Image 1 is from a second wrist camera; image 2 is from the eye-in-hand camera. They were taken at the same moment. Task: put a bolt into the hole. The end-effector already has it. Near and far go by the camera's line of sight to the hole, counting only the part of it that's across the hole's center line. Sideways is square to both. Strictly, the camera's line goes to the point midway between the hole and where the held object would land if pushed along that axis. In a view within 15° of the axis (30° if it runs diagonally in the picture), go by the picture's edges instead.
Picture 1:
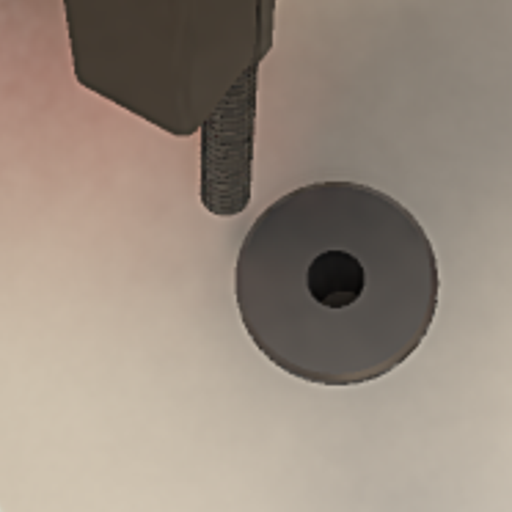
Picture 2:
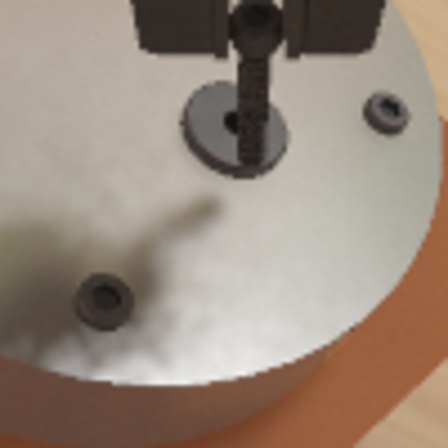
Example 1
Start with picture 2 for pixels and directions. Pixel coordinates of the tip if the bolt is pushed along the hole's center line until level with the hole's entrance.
(236, 179)
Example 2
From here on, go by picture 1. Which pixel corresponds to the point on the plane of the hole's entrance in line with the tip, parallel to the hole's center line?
(231, 211)
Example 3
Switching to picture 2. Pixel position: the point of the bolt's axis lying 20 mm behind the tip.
(256, 36)
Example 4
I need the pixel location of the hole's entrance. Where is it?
(238, 123)
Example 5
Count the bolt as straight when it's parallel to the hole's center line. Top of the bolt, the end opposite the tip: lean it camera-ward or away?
Away
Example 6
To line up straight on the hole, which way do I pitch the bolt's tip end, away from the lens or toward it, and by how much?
Toward the lens, 12°
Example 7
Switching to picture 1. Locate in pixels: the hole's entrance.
(335, 278)
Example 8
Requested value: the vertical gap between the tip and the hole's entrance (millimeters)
4.4 mm
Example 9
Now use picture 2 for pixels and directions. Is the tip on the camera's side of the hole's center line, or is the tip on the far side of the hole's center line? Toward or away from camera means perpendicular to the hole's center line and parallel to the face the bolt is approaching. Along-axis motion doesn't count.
camera's side
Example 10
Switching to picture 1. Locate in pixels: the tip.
(225, 195)
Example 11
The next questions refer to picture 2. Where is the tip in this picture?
(251, 156)
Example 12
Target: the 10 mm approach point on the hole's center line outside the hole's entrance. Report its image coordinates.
(271, 66)
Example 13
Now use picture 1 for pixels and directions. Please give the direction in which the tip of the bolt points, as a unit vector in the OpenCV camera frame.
[0.00, 0.56, 0.83]
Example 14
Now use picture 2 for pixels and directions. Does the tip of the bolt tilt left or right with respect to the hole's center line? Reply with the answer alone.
right
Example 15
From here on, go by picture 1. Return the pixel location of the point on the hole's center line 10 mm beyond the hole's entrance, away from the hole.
(328, 245)
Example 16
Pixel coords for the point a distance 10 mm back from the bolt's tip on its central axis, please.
(228, 98)
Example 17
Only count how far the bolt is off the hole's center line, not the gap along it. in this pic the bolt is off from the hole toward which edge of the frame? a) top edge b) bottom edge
a
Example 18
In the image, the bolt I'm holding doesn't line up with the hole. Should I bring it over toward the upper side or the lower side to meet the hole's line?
lower
